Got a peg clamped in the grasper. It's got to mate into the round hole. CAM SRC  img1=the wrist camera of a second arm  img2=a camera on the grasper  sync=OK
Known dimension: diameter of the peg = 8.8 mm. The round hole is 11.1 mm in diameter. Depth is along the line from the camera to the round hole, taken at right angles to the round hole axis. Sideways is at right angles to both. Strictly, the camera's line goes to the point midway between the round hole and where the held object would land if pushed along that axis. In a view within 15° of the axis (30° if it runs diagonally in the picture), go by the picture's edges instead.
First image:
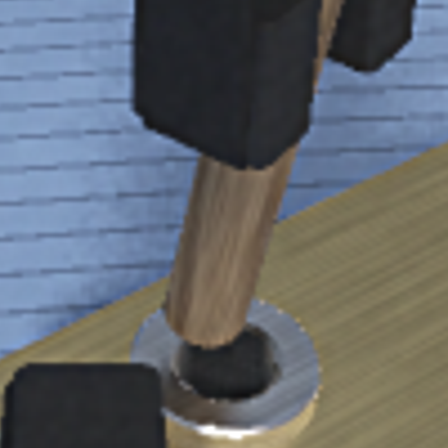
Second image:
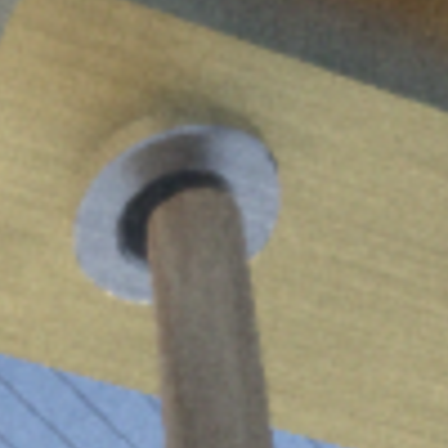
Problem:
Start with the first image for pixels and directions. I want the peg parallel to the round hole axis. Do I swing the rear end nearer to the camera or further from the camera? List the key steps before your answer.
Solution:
If it were straight, the peg would be seen about 44° from end-on
It's seen about 36° from end-on
Its rear end leans 44 - 36 = 8° nearer to the camera, so its leading end points further from the camera
So: Further
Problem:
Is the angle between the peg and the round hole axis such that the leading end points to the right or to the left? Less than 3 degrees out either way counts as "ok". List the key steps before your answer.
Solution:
Leading end at (202, 318)
20 mm back along its center line: (234, 201)
If it were straight, that would be at (217, 178)
The difference has a component of 19.4 px to the right
At about 10.24 px/mm, that's 19.4 / 10.24 = 1.9 mm
Its rear end leans asin(1.9 / 20) = 5° that way, so its leading end points to the left
So: Left
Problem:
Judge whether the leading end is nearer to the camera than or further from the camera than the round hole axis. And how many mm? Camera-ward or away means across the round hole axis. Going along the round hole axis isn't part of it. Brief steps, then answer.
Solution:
The first image: leading end at (202, 318), round hole at (226, 359)
The second image: leading end at (193, 217), round hole at (177, 223)
Let g be the gap along the axis, d the offset away from the first image's camera, and s the offset to the right in the first image
s ≈ -3.0 mm
In the first image it looks 4.0 mm out along the axis: 0.68 g + 0.74 d + 0.01 s = 4.0
In the second image it looks 1.5 mm across the axis (right is positive): 1.0 d + 0.02 s = 1.5
Solving: g = 4.2 mm, d = 1.6 mm
So: Further, 1.6 mm
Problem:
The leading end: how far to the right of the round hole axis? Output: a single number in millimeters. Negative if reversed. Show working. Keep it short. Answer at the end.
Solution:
Leading end at (202, 318), round hole at (226, 359)
Gap along the axis ≈ 4.3 mm
Pushed straight in, it lands at (200, 345)
Its miss has a component of 28.1 px to the left
Scale that way ≈ 9.22 px/mm
Offset = 28.1 / 9.22 = 3.0 mm
So: -3.0
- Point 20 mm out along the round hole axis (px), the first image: (243, 224)
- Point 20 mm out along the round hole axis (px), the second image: (217, 349)
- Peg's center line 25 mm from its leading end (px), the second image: (215, 418)
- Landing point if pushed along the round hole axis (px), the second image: (185, 193)
